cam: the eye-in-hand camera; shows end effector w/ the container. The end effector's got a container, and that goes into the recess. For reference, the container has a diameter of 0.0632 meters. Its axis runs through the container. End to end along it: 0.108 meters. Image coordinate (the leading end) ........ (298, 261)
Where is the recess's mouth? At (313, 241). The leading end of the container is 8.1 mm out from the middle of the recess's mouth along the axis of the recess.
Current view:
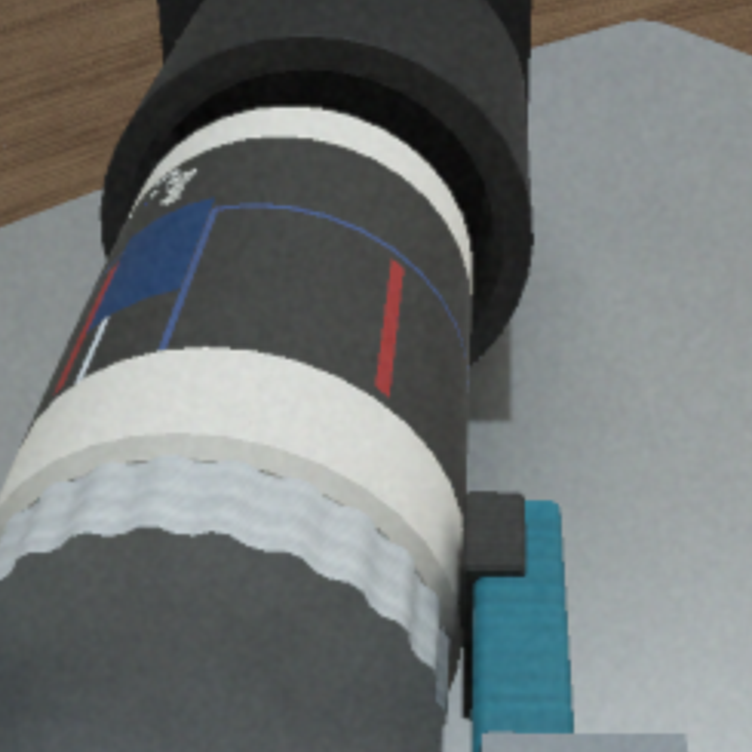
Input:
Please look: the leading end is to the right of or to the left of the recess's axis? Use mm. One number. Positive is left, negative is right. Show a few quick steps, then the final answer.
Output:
Leading end at (298, 261), recess at (313, 241)
Gap along the axis ≈ 8.1 mm
Pushed straight in, it lands at (304, 240)
Its miss has a component of 8.9 px left
Scale that way ≈ 5.31 px/mm
Offset = 8.9 / 5.31 = 1.7 mm
Final answer: 1.7

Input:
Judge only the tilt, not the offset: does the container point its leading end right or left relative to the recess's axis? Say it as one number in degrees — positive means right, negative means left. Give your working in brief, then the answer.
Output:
Leading end at (298, 261)
50 mm back along its center line: (259, 424)
If it were straight, that would be at (259, 424)
The difference has a component of 0.0 px left
At about 6.56 px/mm, that's 0.0 / 6.56 = 0.0 mm
Its back end leans asin(0.0 / 50) = 0° that way
Final answer: 0

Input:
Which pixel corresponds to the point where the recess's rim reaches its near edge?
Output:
(354, 79)

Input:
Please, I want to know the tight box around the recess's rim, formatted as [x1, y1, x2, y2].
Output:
[137, 75, 492, 387]

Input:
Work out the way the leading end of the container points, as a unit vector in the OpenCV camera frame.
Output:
[0.00, -0.65, 0.76]
